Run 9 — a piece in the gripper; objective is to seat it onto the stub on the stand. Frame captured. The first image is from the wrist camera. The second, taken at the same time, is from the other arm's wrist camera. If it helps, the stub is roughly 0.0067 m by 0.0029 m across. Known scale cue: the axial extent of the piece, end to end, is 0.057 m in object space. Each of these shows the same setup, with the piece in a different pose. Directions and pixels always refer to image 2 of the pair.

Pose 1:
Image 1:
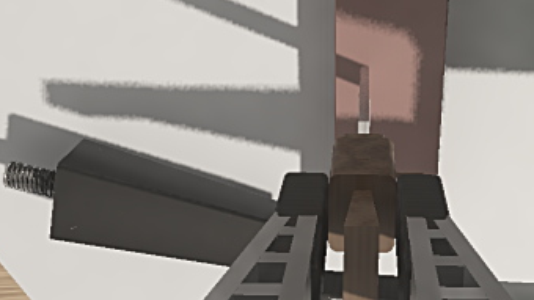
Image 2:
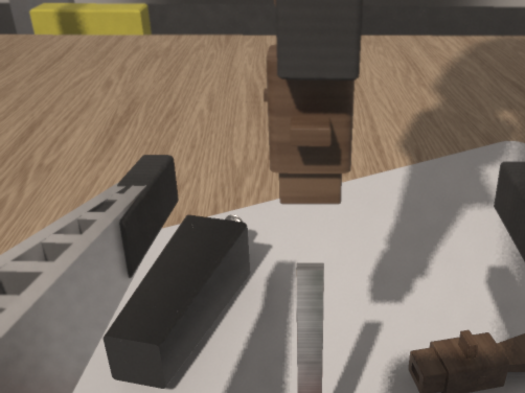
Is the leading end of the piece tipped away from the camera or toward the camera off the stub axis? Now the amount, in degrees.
0°
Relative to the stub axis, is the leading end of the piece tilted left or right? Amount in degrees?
0°
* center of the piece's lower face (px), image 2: (310, 194)
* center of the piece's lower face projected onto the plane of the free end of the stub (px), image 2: (310, 266)

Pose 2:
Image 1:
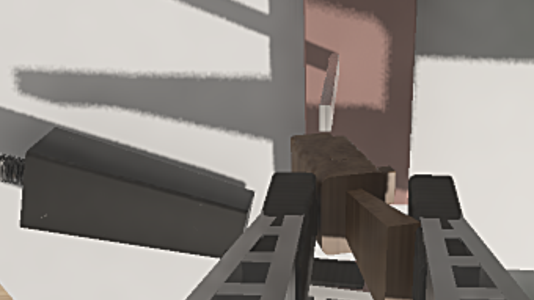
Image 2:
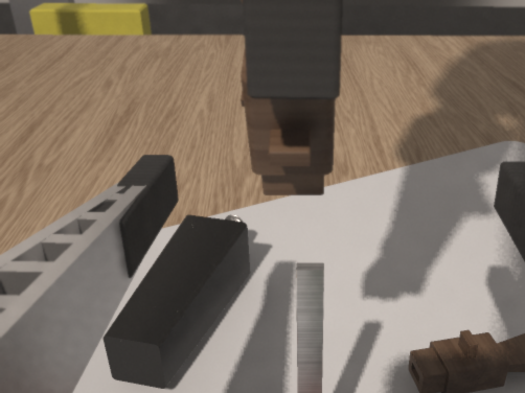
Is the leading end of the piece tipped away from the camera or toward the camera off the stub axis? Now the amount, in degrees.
19° away
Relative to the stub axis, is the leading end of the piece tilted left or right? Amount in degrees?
1° right
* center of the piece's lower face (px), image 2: (294, 180)
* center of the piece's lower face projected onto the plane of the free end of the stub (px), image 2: (295, 261)

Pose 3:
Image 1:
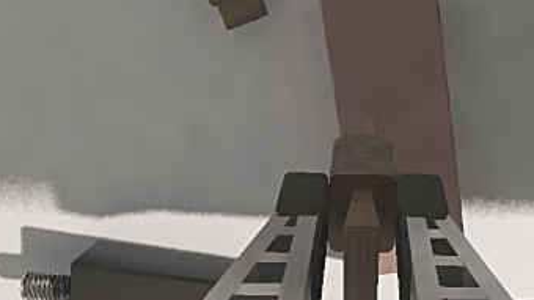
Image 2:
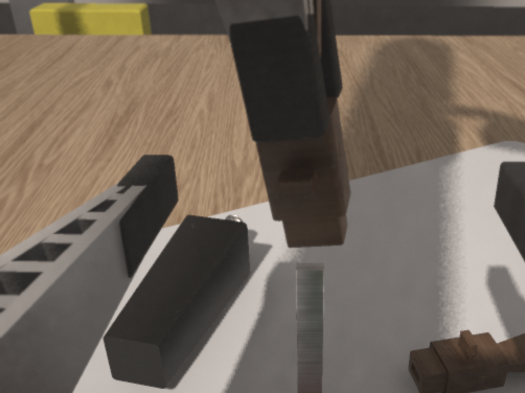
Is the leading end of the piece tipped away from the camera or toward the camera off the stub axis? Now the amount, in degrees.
2° toward
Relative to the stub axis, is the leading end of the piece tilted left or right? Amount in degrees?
10° right
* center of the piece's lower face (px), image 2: (318, 236)
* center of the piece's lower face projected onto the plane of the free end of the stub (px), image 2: (318, 262)

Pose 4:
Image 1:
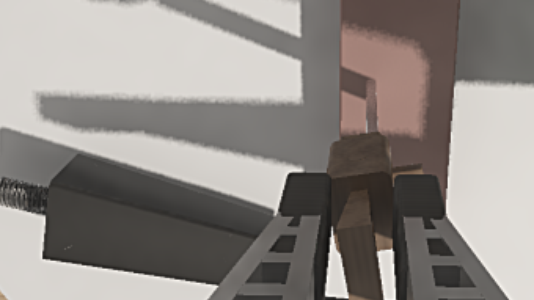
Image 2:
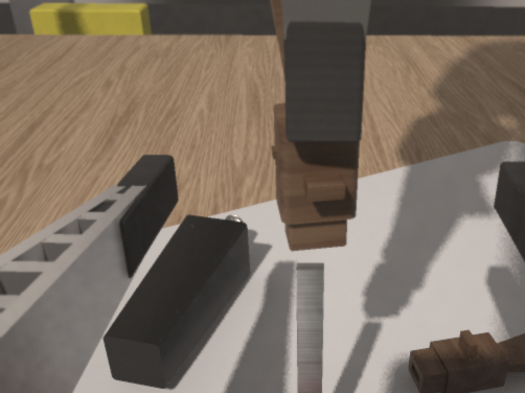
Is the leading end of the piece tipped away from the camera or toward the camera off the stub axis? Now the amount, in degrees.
0°
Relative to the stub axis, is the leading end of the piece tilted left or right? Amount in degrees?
0°
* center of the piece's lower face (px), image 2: (315, 238)
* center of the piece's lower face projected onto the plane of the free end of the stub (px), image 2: (314, 262)
